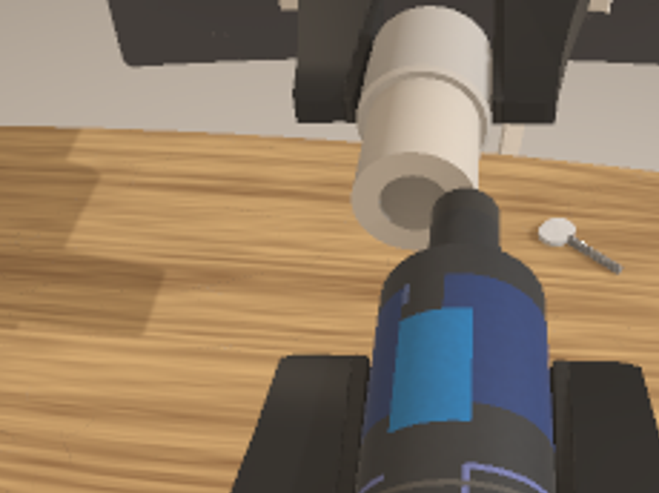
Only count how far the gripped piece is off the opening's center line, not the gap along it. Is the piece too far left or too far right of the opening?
right
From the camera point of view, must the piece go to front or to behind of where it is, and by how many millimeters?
To front, 0.7 mm
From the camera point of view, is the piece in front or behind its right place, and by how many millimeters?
Behind, 0.7 mm
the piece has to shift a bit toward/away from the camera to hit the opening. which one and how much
toward, 0.7 mm
